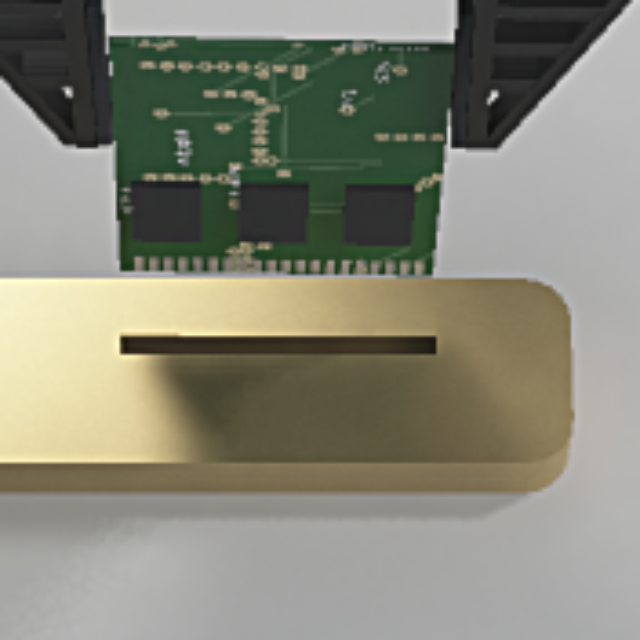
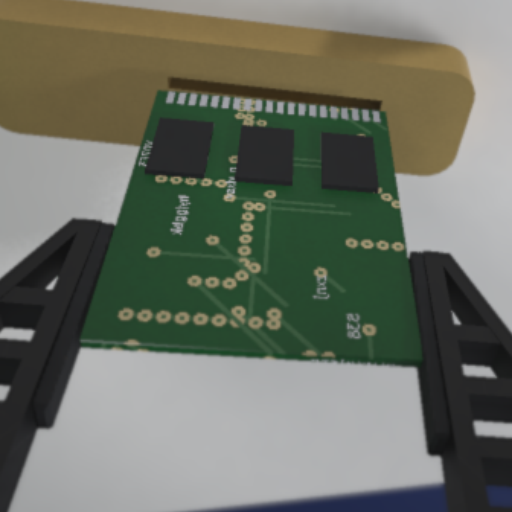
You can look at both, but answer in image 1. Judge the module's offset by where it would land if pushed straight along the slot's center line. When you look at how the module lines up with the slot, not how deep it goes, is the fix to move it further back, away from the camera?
No
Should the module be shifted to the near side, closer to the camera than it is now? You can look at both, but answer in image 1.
Yes
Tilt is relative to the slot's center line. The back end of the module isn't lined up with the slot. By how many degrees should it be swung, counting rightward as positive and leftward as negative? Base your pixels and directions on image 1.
-1.8°
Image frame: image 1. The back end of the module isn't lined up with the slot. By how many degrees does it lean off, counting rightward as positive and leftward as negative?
+1.8°
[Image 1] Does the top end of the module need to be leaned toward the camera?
Yes
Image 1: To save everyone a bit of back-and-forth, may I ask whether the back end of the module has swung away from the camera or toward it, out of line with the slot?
Away
